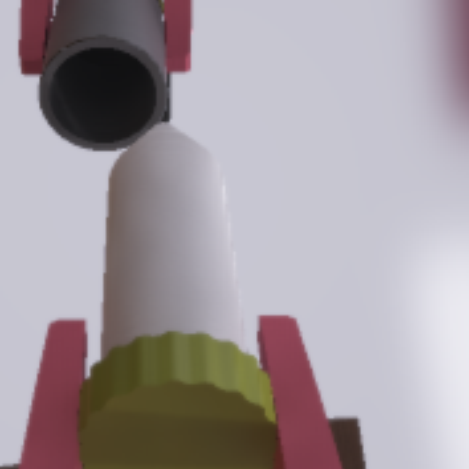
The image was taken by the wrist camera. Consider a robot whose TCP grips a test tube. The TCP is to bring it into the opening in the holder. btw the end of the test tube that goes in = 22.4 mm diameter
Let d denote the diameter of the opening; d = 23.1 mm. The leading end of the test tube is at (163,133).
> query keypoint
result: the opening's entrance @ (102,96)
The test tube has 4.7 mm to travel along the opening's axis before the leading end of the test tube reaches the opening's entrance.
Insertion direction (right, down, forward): [-0.02, -0.54, 0.84]
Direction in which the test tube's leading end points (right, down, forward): [-0.02, -0.54, 0.84]
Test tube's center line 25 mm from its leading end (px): (166,199)
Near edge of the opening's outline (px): (102,47)
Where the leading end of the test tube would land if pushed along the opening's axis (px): (163,123)
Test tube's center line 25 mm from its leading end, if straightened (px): (166,199)
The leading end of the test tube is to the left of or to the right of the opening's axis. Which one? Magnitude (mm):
13 mm right
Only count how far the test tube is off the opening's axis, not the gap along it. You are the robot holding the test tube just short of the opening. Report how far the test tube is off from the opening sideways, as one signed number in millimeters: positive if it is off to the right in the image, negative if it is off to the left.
+13 mm
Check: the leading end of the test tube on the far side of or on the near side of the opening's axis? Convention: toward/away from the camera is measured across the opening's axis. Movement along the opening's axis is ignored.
Far side
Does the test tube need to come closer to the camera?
Yes.
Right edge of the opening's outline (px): (156,97)
